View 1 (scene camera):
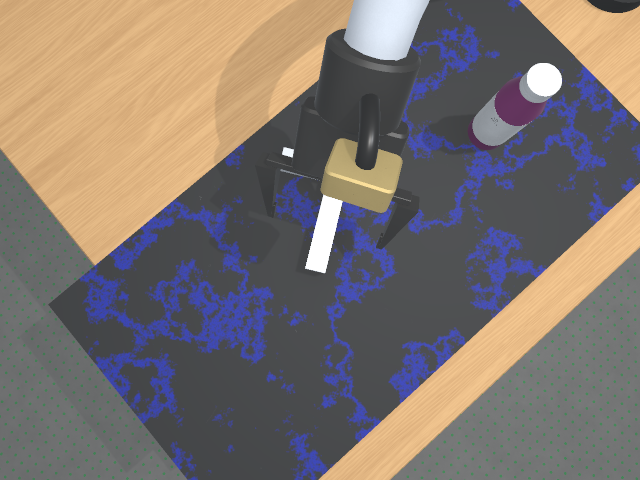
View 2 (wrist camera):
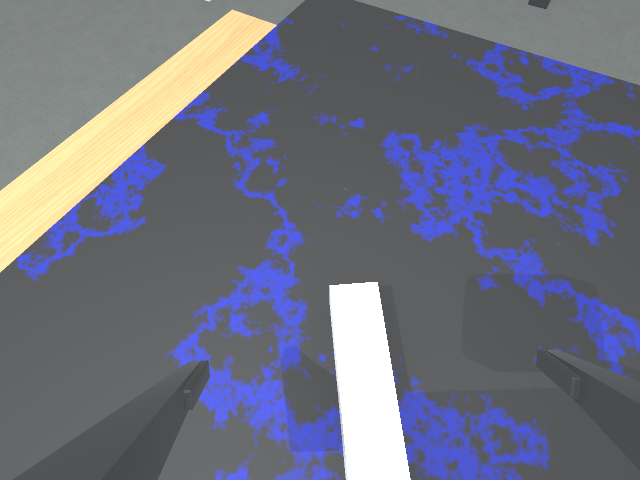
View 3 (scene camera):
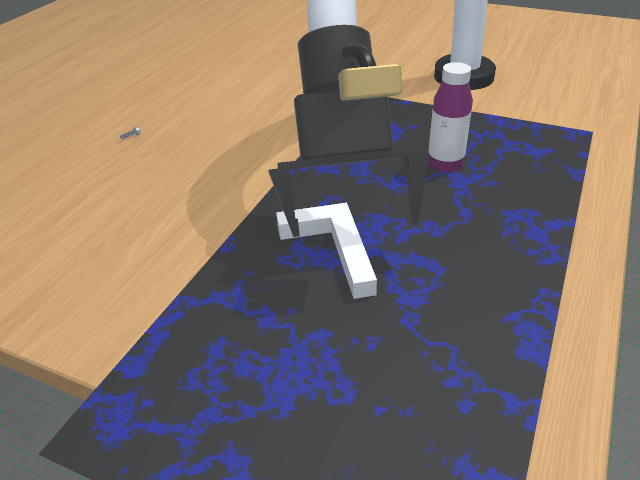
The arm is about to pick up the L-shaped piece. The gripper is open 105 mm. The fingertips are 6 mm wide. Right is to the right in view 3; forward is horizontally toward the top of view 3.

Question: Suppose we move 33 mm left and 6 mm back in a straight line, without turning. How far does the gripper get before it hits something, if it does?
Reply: All the way
